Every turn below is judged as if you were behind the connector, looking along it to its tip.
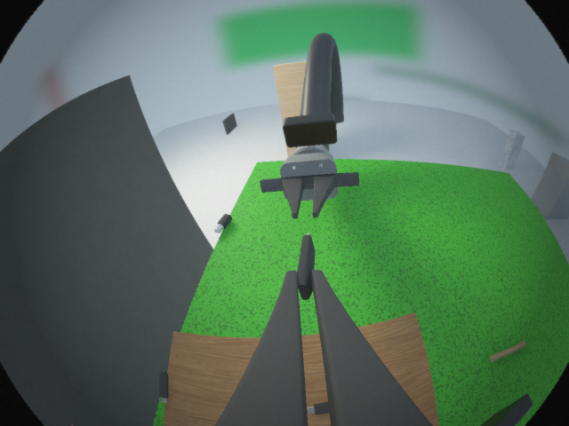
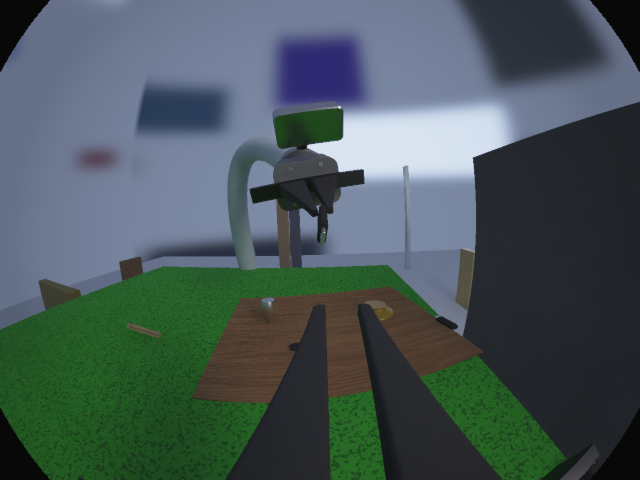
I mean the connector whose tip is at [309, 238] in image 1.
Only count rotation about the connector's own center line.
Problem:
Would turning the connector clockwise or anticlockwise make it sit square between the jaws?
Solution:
Clockwise
